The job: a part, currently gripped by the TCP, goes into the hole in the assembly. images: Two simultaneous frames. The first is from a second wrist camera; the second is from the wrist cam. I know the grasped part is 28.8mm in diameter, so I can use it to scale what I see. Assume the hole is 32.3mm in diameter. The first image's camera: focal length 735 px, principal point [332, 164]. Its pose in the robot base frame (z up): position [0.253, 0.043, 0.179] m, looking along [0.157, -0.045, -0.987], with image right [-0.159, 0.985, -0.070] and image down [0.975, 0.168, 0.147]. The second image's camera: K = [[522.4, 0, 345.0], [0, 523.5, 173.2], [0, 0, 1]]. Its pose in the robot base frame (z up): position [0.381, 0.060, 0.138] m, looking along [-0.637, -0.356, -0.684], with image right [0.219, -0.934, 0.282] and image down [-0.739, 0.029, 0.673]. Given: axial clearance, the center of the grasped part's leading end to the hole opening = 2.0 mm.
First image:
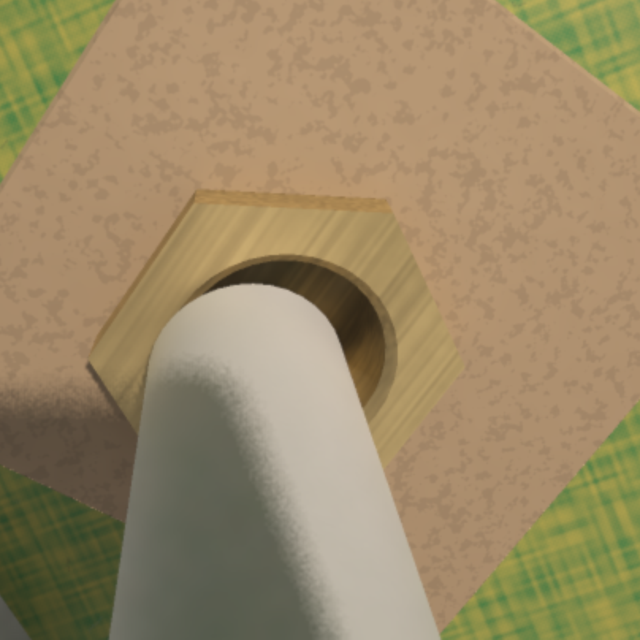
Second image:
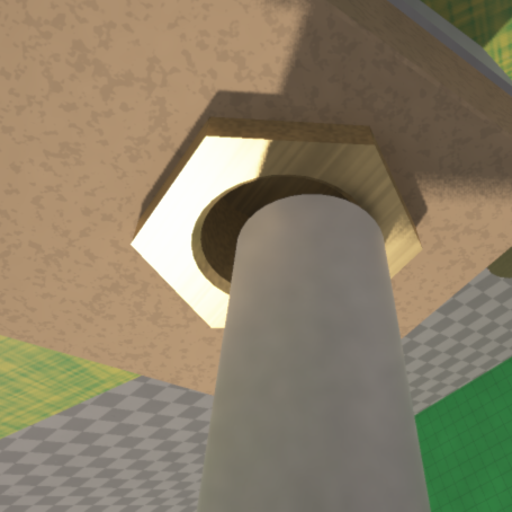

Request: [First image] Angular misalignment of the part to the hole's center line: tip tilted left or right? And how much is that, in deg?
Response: left, 3°

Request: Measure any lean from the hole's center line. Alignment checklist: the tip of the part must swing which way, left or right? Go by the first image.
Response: right

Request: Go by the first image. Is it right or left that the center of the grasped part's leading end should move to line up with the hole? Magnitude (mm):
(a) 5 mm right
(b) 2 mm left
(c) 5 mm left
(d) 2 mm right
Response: a

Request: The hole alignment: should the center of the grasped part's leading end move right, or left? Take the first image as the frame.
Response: right
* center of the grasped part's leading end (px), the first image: [247, 373]
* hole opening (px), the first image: [282, 362]
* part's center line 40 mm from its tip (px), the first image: [268, 595]
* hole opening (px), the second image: [283, 246]
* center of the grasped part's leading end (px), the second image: [311, 251]
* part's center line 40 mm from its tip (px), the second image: [313, 464]
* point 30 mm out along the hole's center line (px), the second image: [286, 385]
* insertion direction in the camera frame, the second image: [-0.11, -0.59, 0.80]
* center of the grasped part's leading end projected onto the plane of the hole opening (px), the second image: [310, 244]
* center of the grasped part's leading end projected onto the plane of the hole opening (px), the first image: [247, 366]

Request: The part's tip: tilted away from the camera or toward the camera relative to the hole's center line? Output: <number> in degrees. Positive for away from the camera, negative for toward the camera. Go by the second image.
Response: 0
